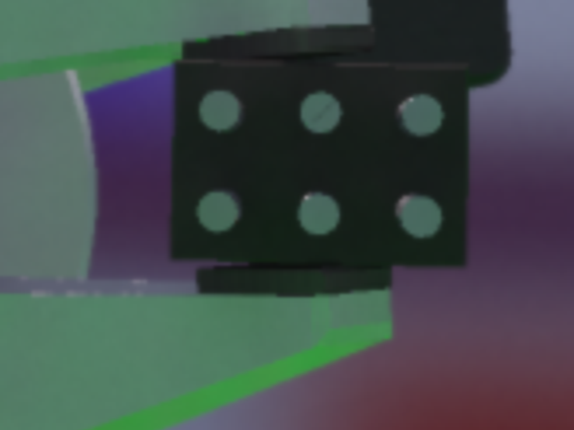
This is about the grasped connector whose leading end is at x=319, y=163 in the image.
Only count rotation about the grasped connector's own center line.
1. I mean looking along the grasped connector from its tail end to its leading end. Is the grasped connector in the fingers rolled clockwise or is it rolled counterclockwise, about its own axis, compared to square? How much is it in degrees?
counterclockwise, 5°
